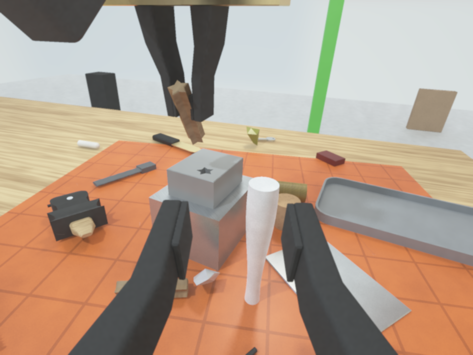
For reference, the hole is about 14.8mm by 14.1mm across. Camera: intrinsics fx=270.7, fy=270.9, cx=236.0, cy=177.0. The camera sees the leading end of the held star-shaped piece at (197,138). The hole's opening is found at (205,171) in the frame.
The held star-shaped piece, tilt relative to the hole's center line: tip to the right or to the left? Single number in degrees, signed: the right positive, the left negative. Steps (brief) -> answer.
Tip at (197,138)
50 mm back along its center line: (179,91)
If it were straight, that would be at (195,73)
The difference has a component of 15.2 px to the left
At about 1.46 px/mm, that's 15.2 / 1.46 = 10.4 mm
Its top leans asin(10.4 / 50) = 12° that way, so its tip points to the right
Answer: +12
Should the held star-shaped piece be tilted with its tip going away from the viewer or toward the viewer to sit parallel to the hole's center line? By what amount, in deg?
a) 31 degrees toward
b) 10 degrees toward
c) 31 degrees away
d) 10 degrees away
a
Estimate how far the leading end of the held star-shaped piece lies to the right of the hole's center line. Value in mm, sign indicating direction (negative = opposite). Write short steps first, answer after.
Tip at (197,138), hole at (205,171)
Gap along the axis ≈ 27.7 mm
Pushed straight in, it lands at (197,169)
Its miss has a component of 7.2 px to the left
Scale that way ≈ 1.17 px/mm
Offset = 7.2 / 1.17 = 6.2 mm
Answer: -6.2
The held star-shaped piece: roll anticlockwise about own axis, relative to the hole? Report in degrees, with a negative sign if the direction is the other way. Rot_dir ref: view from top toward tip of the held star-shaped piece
0
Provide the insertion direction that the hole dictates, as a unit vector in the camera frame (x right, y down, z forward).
[-0.04, 0.89, 0.46]
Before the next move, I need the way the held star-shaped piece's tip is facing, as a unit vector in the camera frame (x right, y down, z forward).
[0.11, 0.50, 0.86]
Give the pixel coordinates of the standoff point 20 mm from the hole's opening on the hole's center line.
(204,149)
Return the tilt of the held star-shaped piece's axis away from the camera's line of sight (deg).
41
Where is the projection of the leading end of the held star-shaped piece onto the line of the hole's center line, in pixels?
(204,140)
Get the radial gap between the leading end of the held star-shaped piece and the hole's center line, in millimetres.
7.2
